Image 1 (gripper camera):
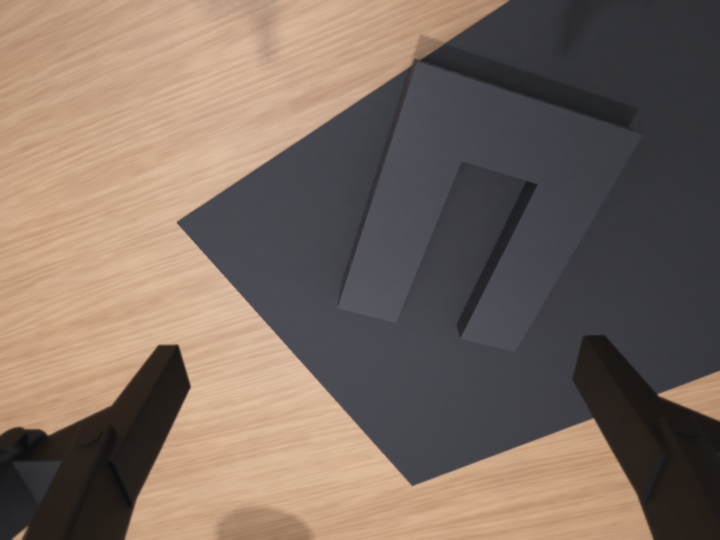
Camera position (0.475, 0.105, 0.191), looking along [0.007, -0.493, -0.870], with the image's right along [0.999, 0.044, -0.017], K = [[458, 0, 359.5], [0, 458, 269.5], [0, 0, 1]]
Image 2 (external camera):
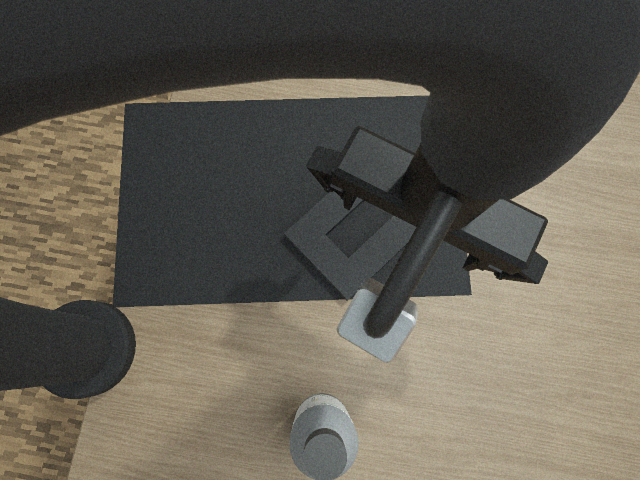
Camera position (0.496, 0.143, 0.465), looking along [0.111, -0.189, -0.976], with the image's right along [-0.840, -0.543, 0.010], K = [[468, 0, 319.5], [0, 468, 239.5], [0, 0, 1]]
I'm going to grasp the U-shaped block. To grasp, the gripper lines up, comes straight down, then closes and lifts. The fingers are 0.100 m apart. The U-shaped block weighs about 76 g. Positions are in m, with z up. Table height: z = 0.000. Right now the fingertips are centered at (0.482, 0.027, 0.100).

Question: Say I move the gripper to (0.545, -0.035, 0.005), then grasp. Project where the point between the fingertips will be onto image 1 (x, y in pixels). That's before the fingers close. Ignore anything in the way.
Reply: (492, 336)

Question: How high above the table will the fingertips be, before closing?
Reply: 0.005 m

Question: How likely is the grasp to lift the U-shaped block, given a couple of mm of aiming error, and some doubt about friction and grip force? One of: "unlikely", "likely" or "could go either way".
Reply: likely

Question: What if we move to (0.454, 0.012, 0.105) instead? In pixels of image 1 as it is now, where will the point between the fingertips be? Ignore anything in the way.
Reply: (270, 413)

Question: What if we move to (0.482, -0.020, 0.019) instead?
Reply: (368, 322)

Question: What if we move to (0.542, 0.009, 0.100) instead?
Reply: (591, 421)

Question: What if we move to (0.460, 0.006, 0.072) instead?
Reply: (308, 350)
